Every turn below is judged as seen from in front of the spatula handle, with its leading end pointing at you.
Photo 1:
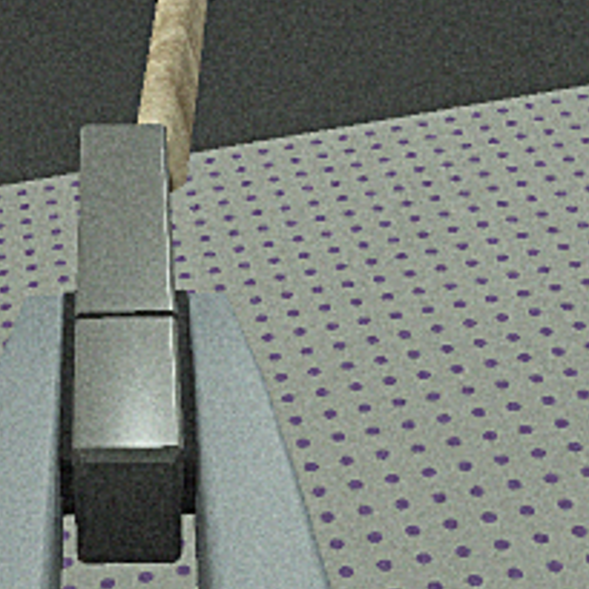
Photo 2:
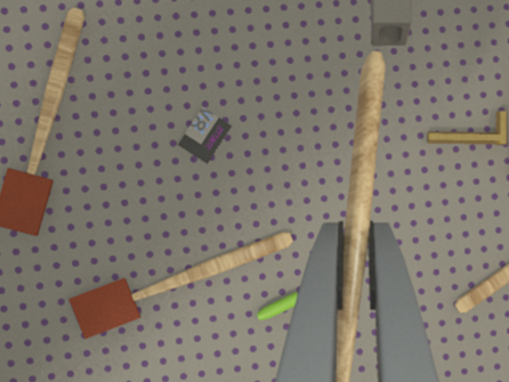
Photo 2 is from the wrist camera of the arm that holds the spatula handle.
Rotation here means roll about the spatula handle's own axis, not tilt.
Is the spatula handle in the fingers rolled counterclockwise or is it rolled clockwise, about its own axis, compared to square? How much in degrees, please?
17° counterclockwise

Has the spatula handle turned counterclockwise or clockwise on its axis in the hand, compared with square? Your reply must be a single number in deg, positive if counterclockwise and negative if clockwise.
17
